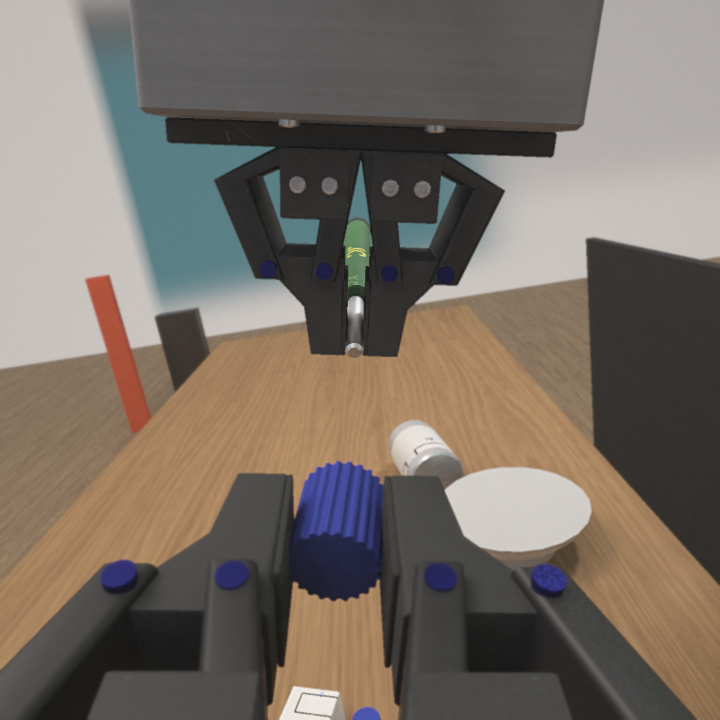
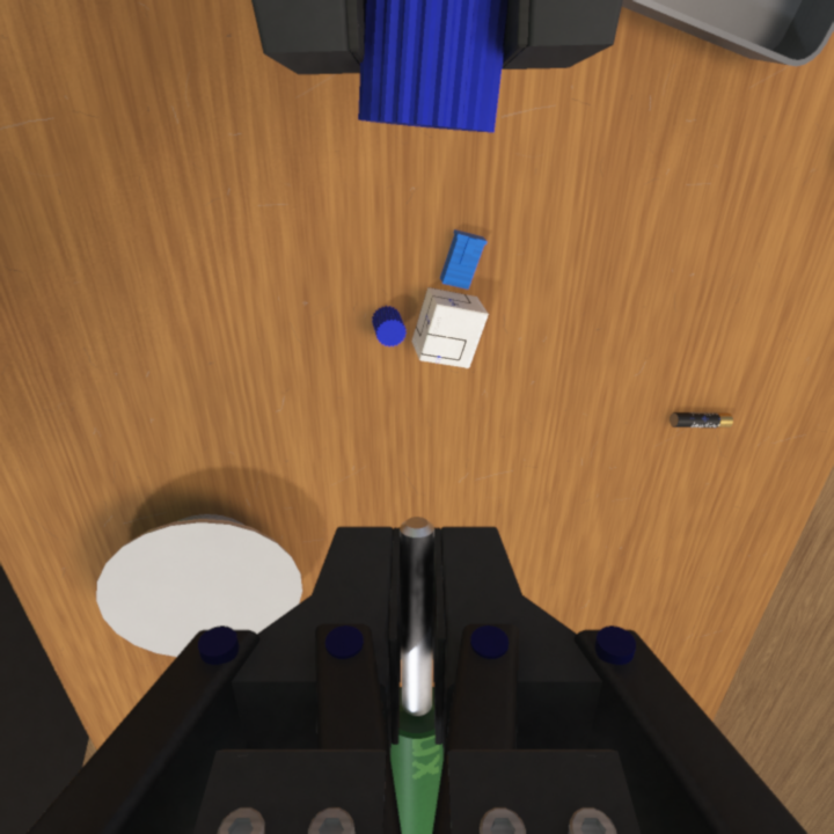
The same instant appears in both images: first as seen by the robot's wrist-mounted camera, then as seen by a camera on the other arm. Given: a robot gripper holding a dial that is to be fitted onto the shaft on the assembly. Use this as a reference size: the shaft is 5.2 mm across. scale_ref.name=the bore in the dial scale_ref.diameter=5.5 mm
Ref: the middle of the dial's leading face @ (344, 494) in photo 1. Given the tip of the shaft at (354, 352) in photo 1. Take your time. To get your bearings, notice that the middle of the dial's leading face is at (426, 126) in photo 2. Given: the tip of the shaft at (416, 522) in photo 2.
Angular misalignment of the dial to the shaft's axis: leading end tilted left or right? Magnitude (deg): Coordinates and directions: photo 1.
right, 5°

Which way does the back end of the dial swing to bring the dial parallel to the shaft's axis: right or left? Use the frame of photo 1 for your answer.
right

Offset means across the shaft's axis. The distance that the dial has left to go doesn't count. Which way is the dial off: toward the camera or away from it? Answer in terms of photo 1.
Away from the camera, 3 mm.
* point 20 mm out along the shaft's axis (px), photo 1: (353, 390)
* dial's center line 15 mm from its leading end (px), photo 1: (334, 552)
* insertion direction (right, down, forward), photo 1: [0.00, -0.48, 0.88]
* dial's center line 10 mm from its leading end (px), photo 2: (433, 31)
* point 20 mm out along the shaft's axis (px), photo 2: (416, 398)
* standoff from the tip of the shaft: 54 mm
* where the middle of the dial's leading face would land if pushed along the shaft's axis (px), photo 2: (424, 511)
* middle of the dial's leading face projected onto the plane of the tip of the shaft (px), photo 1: (349, 362)

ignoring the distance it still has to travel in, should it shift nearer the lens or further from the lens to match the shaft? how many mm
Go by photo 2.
nearer the lens, 3 mm

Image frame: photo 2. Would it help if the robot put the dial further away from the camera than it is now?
No

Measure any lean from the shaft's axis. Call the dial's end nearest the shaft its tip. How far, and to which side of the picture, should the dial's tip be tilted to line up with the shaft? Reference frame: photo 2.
5° to the right

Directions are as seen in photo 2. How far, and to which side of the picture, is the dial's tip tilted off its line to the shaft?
5° to the left
